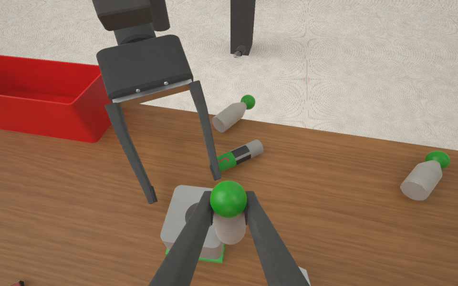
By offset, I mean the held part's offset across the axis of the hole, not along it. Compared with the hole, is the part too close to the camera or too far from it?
Too close

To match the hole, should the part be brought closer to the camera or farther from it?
Farther

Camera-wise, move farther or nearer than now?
Farther

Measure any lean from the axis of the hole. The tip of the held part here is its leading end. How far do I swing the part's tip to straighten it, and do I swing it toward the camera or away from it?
5°, toward the camera

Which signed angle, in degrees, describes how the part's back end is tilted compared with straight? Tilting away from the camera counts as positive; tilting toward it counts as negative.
-5°

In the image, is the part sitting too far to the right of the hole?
Yes

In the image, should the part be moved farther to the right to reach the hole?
No

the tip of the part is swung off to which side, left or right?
right
